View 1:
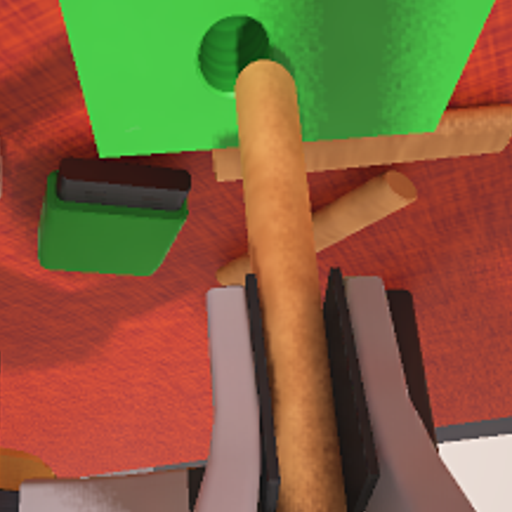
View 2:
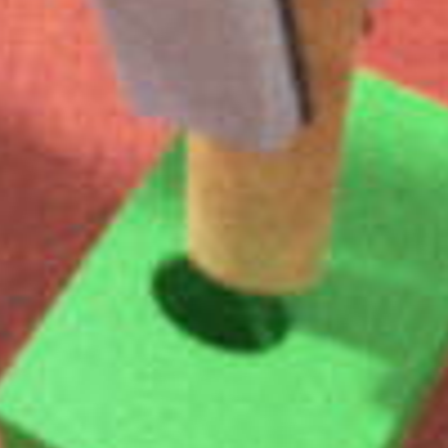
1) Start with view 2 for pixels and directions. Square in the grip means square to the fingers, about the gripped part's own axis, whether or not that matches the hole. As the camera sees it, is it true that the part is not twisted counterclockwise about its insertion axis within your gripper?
No

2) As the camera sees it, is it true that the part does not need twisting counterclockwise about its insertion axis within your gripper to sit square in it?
Yes

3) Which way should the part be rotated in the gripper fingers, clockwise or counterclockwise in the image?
Clockwise

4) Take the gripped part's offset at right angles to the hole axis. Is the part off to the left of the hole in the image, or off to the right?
It's off to the right.

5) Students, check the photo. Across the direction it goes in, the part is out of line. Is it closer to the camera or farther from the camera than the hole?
Farther

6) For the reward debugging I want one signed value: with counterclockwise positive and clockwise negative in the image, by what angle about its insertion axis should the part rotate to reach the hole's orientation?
-12°

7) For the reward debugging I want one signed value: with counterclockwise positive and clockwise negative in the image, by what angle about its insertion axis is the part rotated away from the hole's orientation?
12°
